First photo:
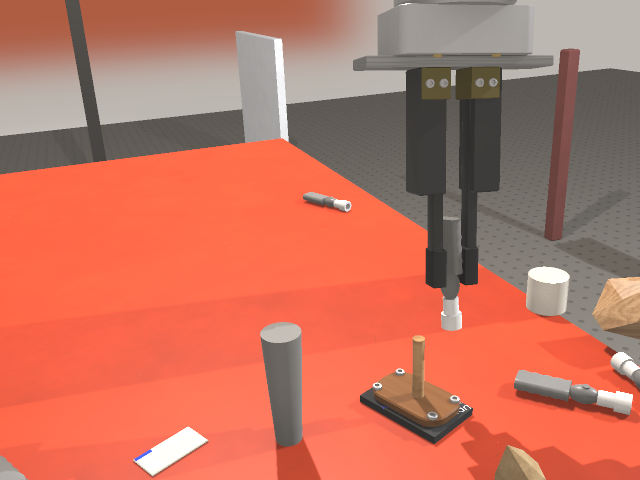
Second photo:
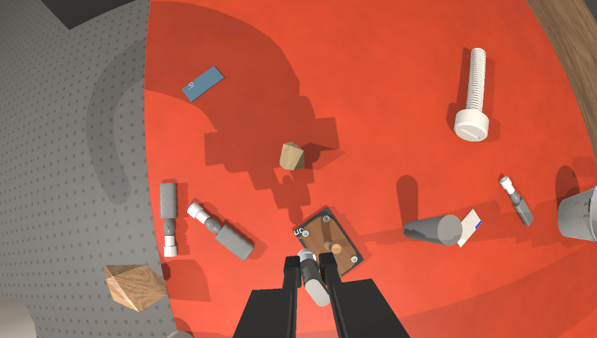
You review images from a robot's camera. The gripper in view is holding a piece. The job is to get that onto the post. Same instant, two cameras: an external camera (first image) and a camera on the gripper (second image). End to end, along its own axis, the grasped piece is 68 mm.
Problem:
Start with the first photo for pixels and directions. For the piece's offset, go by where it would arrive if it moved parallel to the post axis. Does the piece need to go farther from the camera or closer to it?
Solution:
Closer to the camera, by 11.8 mm.

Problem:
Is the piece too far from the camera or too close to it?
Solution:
Too far from the camera, by 11.8 mm.

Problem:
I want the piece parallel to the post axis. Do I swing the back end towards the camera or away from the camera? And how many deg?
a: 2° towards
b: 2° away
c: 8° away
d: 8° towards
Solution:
d

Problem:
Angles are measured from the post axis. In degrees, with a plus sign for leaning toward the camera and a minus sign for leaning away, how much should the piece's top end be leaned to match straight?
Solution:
+8°

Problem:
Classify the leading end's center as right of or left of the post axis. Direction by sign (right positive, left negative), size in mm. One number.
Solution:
+19.5

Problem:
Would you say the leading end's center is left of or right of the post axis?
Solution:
Right
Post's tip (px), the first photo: (418, 338)
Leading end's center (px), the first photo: (451, 327)
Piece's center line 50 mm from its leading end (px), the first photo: (448, 247)
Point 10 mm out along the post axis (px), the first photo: (418, 323)
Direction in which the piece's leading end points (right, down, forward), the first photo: [0.09, 0.97, 0.22]
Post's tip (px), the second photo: (336, 248)
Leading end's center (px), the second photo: (305, 256)
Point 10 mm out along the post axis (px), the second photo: (339, 250)
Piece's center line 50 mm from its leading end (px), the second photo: (313, 280)
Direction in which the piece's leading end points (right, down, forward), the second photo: [-0.05, 0.03, 1.00]
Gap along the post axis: 2.0 mm
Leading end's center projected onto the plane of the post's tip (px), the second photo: (305, 256)
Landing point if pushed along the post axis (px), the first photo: (451, 330)
